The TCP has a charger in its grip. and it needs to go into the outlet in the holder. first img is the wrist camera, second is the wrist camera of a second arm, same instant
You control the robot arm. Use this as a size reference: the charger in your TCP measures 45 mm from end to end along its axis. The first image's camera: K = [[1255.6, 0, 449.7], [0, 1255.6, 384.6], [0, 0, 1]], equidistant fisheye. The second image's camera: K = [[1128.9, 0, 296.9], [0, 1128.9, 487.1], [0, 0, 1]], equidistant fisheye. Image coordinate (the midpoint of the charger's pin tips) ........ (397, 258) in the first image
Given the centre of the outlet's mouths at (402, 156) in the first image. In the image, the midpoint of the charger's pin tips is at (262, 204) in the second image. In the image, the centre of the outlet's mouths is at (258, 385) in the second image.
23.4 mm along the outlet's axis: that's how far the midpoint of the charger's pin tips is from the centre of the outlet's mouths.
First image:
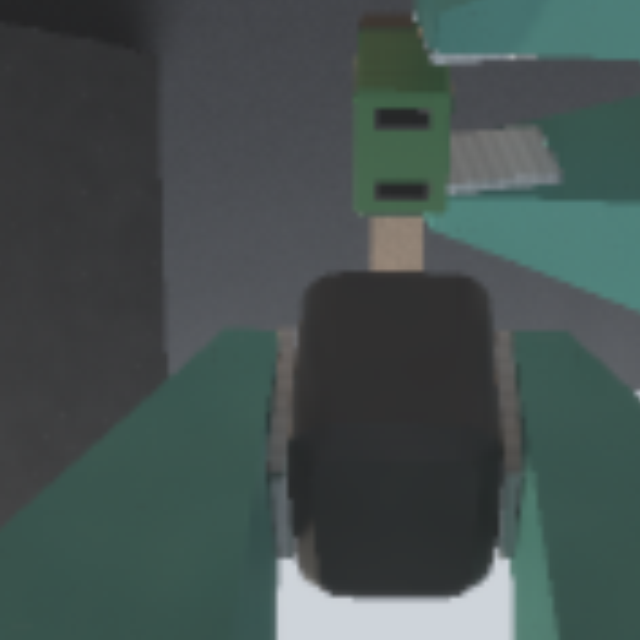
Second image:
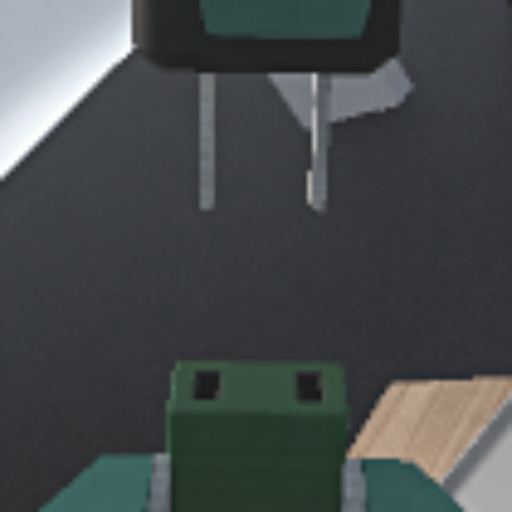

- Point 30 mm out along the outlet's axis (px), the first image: (401, 291)
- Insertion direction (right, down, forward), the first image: [-0.03, -0.71, 0.71]
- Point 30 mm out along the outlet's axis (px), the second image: (263, 150)
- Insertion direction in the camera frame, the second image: [-0.03, 0.84, 0.54]
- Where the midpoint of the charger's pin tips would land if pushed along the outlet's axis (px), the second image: (258, 383)
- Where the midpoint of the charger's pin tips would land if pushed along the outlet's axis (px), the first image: (398, 156)
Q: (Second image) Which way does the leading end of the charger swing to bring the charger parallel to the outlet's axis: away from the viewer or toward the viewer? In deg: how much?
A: 0°
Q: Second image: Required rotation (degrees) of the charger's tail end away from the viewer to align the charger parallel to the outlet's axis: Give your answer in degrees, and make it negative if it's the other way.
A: 0
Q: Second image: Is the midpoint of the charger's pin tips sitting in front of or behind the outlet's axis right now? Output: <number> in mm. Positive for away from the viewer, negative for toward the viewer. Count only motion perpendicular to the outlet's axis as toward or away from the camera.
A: 0.5
